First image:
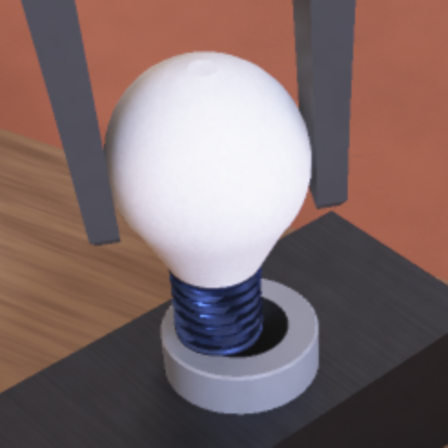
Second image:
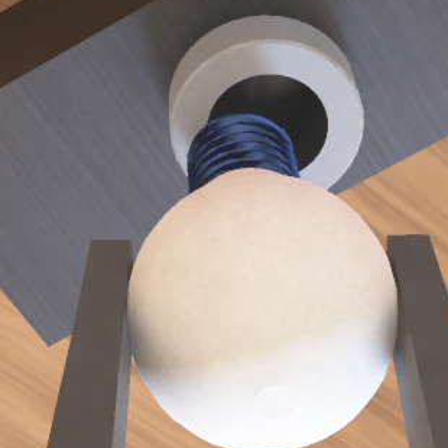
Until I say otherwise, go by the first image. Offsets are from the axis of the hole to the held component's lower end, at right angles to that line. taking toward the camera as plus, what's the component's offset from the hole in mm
+3.2 mm
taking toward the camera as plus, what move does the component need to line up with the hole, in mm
-3.2 mm
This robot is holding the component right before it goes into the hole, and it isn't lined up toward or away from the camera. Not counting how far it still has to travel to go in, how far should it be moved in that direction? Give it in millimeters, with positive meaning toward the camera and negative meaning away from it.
-3.2 mm
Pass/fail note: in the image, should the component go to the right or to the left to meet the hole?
To the right
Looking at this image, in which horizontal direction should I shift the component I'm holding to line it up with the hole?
To the right.
